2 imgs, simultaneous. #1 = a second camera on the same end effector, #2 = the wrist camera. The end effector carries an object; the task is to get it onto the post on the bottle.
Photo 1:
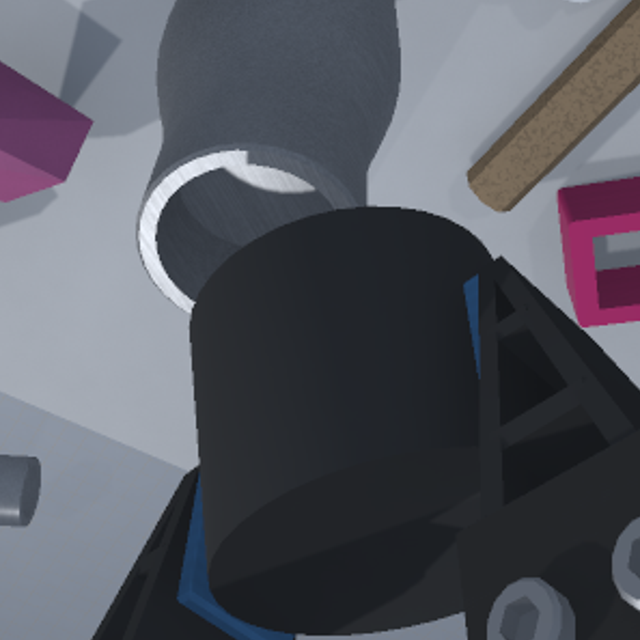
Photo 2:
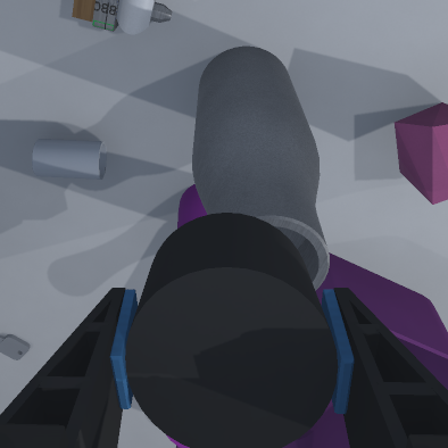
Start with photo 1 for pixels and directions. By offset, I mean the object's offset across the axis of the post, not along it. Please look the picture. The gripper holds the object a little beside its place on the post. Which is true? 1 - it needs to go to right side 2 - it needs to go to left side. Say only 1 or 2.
2
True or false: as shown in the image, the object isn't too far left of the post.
True
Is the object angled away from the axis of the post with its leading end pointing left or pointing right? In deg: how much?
Left, 13°
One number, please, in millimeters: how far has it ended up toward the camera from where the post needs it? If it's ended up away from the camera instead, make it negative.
+4 mm
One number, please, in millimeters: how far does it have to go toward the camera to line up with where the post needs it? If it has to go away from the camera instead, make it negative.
-4 mm
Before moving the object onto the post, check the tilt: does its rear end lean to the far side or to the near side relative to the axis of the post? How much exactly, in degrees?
Far side, 11°
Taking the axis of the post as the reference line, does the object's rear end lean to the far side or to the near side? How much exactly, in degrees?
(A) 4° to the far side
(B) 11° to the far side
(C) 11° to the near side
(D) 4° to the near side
B
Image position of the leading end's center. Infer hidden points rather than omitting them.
[345, 313]
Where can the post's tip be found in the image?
[250, 246]
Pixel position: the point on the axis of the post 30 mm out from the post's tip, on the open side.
[223, 417]
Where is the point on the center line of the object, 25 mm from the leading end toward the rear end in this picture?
[394, 519]
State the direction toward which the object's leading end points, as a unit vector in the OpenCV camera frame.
[-0.14, -0.62, 0.77]
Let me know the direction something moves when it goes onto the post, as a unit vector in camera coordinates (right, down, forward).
[0.07, -0.46, 0.89]
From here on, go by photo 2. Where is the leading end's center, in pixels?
[227, 288]
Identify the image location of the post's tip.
[268, 266]
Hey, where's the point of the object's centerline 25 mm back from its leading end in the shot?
[229, 354]
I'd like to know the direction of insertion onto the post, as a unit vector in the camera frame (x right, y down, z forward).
[0.07, -0.46, 0.89]
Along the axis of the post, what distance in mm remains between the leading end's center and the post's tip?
16 mm
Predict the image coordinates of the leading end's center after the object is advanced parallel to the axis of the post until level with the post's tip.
[226, 244]
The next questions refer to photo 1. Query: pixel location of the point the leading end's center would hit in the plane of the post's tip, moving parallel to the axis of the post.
[346, 234]
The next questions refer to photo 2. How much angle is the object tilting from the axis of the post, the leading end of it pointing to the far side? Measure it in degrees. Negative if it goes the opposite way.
17
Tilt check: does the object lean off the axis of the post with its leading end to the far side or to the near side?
Far side
